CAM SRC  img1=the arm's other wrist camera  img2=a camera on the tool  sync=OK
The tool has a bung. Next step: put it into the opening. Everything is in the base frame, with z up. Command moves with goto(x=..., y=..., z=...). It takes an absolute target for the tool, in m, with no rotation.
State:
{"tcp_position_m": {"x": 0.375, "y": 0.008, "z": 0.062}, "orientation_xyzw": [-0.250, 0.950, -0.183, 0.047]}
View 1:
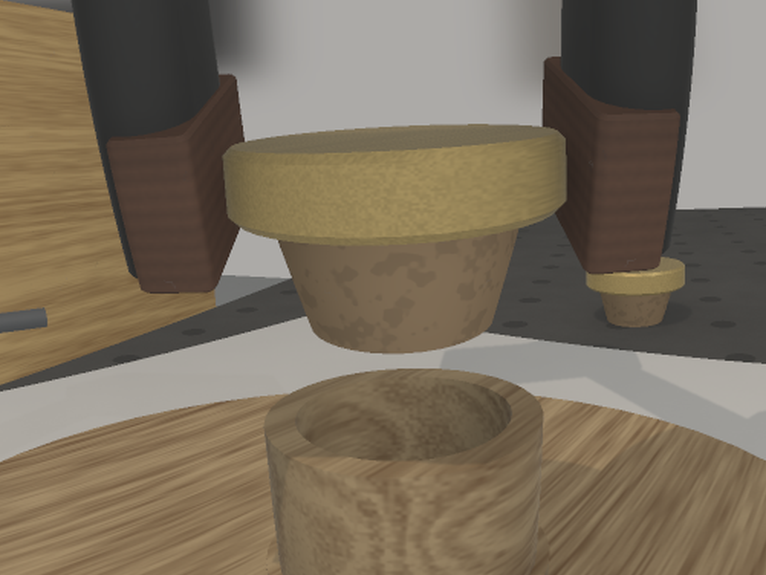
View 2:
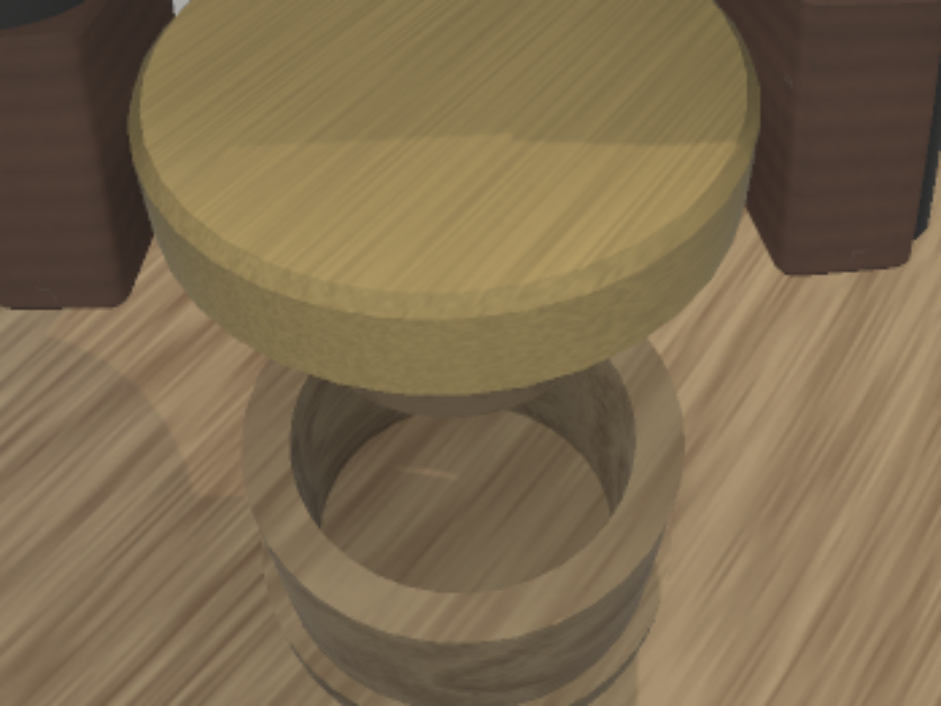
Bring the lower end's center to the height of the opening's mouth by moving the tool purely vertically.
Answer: goto(x=0.375, y=0.008, z=0.047)

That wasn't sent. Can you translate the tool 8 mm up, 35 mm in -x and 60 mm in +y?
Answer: goto(x=0.340, y=0.068, z=0.070)
